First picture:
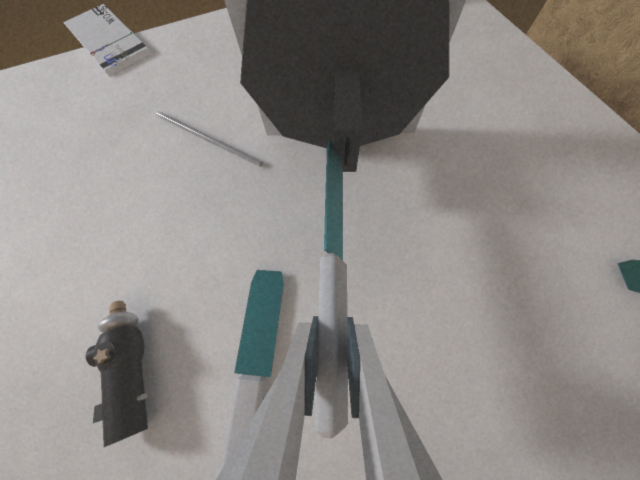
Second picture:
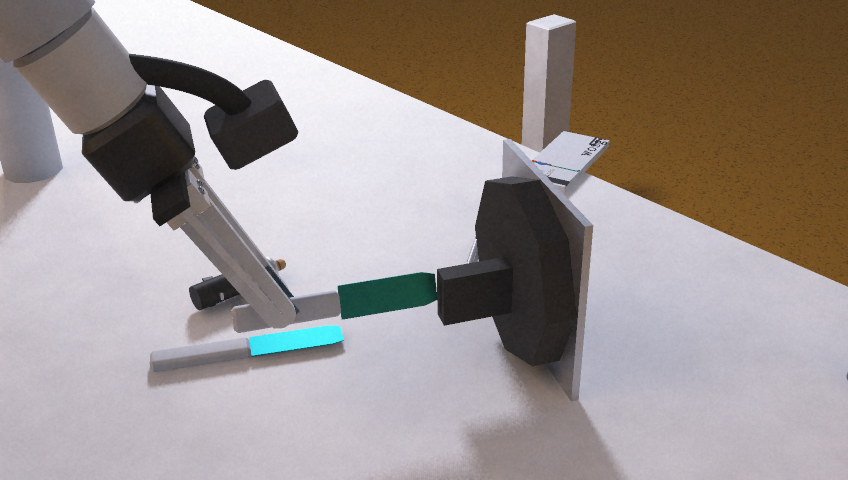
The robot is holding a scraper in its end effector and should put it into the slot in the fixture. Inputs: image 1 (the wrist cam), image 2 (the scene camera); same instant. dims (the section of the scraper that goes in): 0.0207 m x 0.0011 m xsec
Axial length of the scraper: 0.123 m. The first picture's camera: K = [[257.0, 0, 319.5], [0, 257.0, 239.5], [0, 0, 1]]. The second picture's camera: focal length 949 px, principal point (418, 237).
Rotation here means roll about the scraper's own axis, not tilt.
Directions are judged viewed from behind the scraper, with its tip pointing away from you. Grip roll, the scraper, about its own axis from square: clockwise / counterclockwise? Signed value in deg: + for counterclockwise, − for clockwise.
+20.8
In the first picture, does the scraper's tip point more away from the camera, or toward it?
Away
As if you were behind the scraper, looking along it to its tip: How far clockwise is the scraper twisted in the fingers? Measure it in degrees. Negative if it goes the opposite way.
-20.8
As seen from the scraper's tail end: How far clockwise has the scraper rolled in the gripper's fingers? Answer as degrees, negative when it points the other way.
-20.8
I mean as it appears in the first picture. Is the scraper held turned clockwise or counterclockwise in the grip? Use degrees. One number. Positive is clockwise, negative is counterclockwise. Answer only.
-20.8
